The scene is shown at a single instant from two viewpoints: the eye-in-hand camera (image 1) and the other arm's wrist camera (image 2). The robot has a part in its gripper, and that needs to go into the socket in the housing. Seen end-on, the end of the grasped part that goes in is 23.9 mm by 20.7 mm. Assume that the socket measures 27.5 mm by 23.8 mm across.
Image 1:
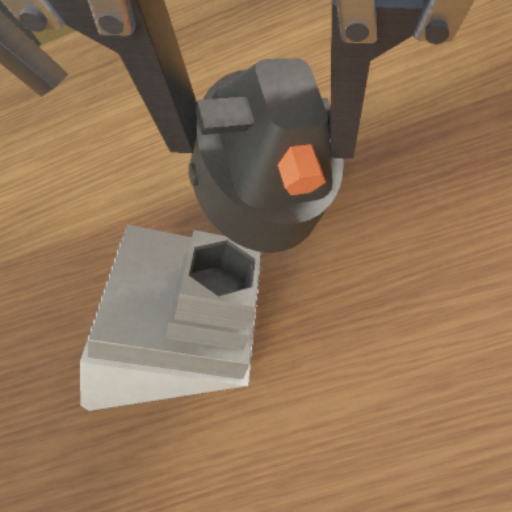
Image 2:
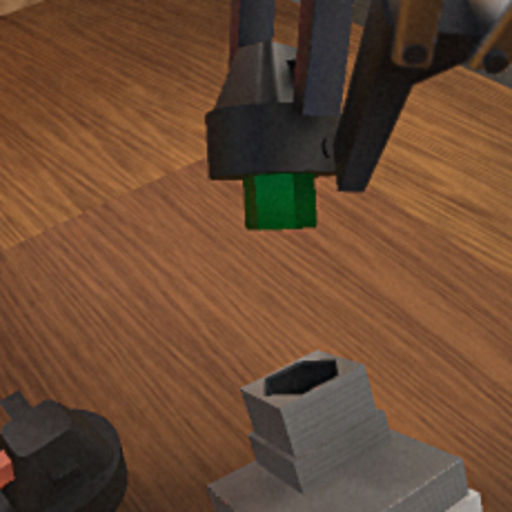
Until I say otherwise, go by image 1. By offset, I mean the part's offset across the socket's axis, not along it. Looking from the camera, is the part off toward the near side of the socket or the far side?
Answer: Near side
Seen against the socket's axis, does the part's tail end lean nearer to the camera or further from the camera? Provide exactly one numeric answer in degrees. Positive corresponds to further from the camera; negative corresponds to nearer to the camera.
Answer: -16
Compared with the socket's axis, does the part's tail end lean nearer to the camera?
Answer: Yes
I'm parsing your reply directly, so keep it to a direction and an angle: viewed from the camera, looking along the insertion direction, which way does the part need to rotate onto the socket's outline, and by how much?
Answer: clockwise 23°
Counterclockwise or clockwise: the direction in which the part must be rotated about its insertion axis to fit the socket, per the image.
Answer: clockwise
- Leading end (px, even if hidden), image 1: (248, 203)
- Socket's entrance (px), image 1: (223, 266)
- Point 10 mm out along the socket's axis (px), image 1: (227, 252)
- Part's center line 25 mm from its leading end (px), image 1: (263, 165)
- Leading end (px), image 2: (281, 229)
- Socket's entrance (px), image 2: (300, 377)
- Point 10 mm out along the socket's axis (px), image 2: (292, 350)
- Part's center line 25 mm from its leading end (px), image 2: (277, 153)
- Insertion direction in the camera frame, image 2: [0.31, 0.93, 0.18]
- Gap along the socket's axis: 49.3 mm
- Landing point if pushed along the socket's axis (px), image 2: (321, 364)
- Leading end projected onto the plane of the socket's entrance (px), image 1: (223, 286)
